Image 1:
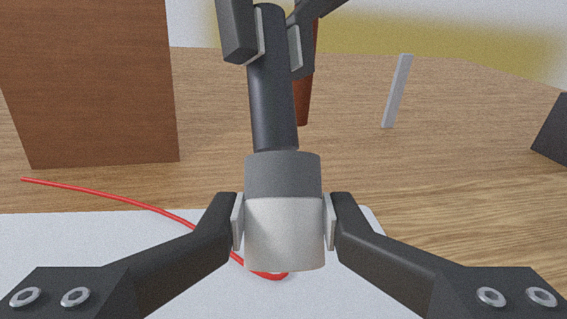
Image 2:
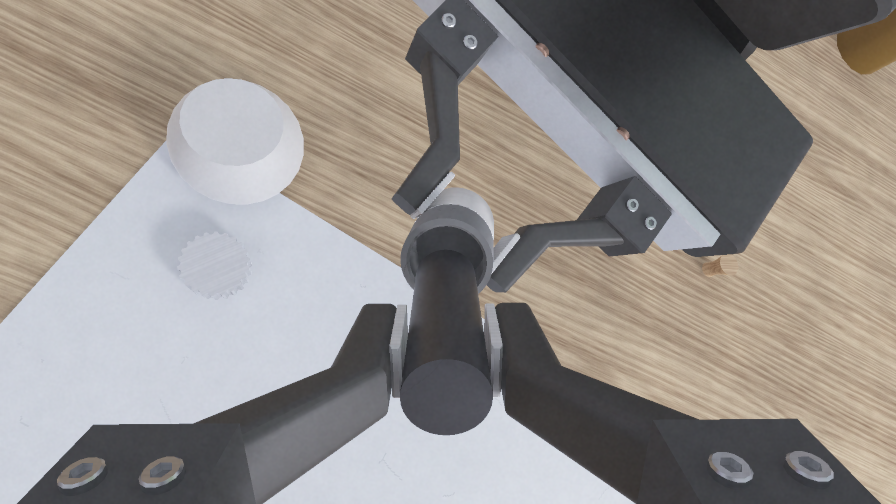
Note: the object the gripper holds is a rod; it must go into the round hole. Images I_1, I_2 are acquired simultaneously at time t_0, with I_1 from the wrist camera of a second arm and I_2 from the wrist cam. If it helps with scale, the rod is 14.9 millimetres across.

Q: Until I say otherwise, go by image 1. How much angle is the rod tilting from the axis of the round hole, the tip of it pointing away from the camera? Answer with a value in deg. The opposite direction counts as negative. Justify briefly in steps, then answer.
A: Tip at (276, 150)
30 mm back along its center line: (268, 62)
If it were straight, that would be at (275, 64)
The difference has a component of 3.1 px toward the camera
At about 1.52 px/mm, that's 3.1 / 1.52 = 2.0 mm
Its back end leans asin(2.0 / 30) = 4° that way, so its tip points away from the camera
=> 4

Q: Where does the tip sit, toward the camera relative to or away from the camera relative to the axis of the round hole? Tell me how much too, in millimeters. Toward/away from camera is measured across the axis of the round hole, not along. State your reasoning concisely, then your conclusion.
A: Image 1: tip at (276, 150), round hole at (282, 159)
Image 2: tip at (445, 277), round hole at (446, 262)
Let g be the gap along the axis, d the offset away from image 1's camera, and s the offset to the right in image 1
s ≈ -1.8 mm
In image 1 it looks 2.8 mm out along the axis: 0.98 g - 0.2 d = 2.8
In image 2 it looks 3.5 mm out along the axis: 0.4 g + 0.81 d - 0.44 s = 3.5
Solving: g = 3.2 mm, d = 1.8 mm
=> away, 1.8 mm

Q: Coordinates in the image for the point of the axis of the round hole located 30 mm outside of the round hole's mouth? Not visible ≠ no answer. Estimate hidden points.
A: (280, 70)

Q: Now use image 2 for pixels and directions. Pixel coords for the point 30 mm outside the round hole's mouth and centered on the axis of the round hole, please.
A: (431, 321)

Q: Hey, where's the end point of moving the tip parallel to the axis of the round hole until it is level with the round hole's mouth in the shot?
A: (446, 272)

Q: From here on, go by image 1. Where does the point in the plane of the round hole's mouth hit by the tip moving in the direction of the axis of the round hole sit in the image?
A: (276, 160)
